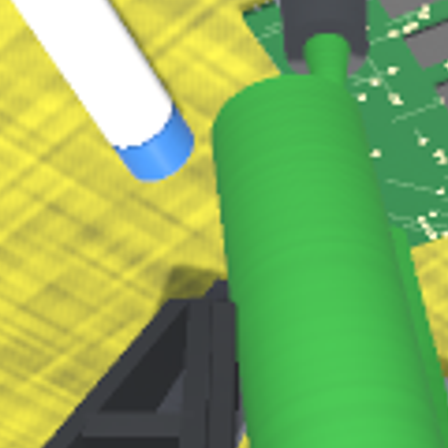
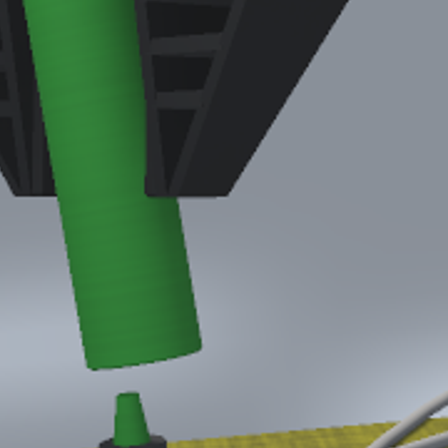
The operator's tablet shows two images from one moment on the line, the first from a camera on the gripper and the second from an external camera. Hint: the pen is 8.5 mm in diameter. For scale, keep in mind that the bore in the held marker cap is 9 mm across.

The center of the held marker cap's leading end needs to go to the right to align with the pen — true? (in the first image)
yes
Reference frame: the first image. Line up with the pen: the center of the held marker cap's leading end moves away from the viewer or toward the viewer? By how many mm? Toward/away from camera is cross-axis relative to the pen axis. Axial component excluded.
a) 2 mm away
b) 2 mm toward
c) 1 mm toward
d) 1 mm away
d
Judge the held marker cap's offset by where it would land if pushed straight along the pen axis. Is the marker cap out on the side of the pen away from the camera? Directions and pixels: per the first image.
No
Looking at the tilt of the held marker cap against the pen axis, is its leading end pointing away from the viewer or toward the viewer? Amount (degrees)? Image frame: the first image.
1° toward
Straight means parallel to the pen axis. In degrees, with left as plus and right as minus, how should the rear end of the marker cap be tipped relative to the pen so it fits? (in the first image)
+7°
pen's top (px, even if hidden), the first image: (329, 94)
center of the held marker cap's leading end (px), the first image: (286, 127)
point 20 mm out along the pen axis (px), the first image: (342, 287)
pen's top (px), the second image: (127, 394)
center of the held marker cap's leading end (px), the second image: (144, 359)
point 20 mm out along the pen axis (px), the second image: (110, 217)
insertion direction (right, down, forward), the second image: [0.12, 0.97, 0.20]
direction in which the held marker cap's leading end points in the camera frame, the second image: [0.18, 0.98, 0.10]
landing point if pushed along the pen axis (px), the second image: (148, 397)
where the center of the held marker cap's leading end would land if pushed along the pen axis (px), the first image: (285, 90)
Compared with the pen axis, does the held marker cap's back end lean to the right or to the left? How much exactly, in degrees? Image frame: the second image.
4° left
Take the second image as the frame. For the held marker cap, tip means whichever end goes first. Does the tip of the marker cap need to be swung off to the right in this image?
No.
